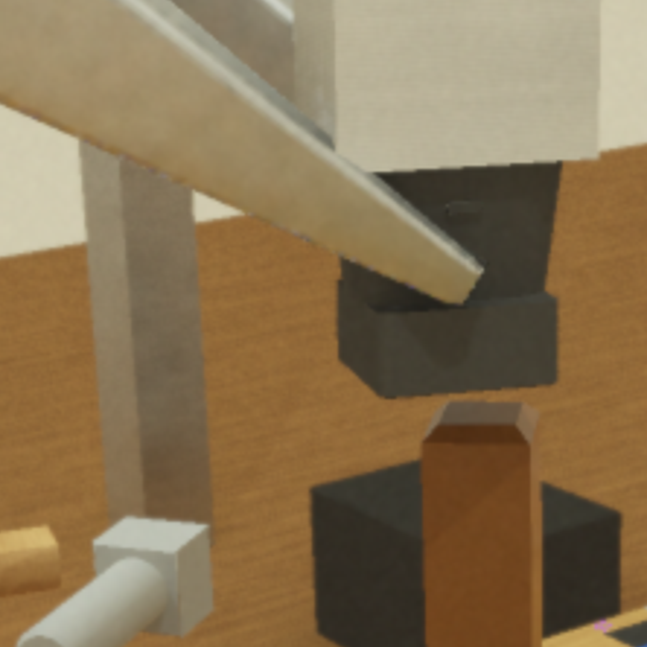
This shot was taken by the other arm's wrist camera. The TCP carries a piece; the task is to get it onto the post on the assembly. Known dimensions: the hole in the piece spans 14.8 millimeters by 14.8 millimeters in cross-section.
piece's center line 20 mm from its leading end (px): (443, 211)
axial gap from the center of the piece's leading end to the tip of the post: 6.7 mm
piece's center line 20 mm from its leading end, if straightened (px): (441, 213)
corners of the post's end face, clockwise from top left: (448, 400), (523, 401), (515, 424), (438, 423)
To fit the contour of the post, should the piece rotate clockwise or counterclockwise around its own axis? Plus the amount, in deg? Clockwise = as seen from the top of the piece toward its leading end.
24° clockwise
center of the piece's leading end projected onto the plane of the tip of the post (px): (446, 422)
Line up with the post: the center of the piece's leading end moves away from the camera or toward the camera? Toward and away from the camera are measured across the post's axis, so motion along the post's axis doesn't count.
away
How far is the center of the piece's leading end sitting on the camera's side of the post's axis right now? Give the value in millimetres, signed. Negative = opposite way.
4.1
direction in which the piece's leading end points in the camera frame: [0.03, 0.95, 0.31]
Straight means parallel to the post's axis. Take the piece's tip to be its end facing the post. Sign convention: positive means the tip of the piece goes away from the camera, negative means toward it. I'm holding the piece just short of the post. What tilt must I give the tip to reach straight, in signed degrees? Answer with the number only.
2
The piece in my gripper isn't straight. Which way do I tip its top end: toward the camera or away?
Toward the camera.
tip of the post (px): (481, 412)
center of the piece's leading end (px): (444, 371)
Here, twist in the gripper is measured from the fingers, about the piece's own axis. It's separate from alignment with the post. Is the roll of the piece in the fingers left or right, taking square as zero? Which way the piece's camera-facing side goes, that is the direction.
right
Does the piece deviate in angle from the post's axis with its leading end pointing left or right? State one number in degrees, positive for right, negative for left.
-1
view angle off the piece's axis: 76°
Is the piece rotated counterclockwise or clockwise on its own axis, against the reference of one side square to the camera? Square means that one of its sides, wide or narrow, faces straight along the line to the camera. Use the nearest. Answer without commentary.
counterclockwise
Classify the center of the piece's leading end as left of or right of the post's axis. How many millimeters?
4.5 mm left
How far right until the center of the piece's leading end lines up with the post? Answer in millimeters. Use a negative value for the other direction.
4.5
